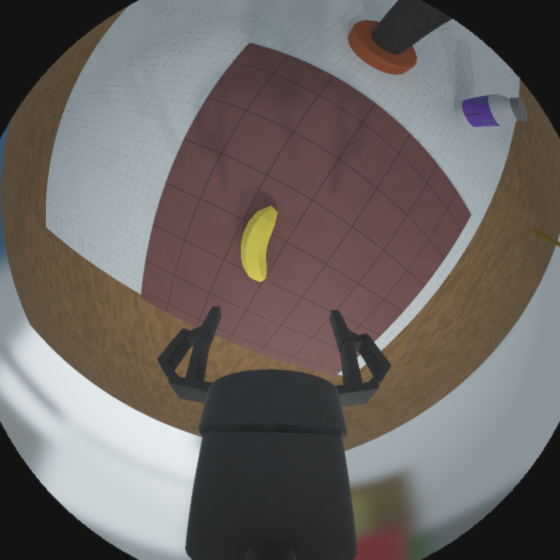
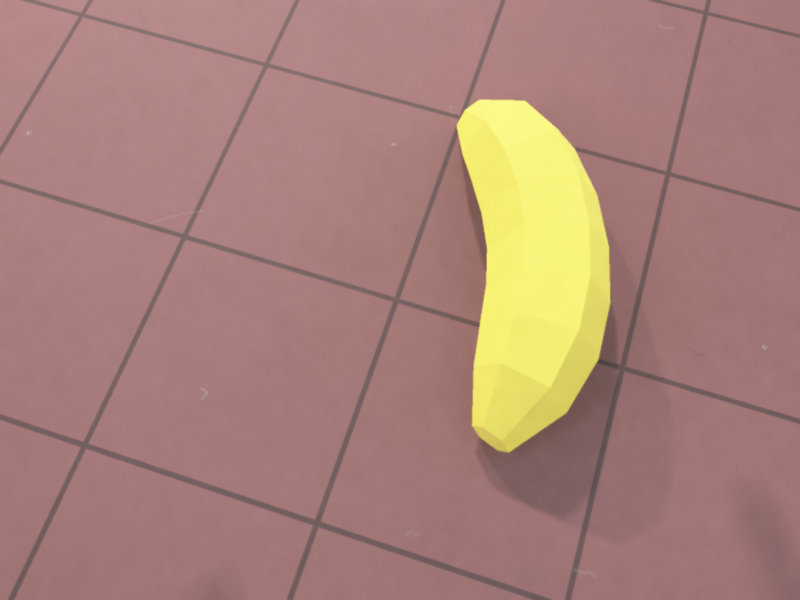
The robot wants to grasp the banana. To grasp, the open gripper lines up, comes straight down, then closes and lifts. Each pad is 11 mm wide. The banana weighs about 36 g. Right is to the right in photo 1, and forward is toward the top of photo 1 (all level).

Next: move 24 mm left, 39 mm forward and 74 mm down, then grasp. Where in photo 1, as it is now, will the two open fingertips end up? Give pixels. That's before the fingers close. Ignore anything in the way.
(213, 245) and (299, 246)

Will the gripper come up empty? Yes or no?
No
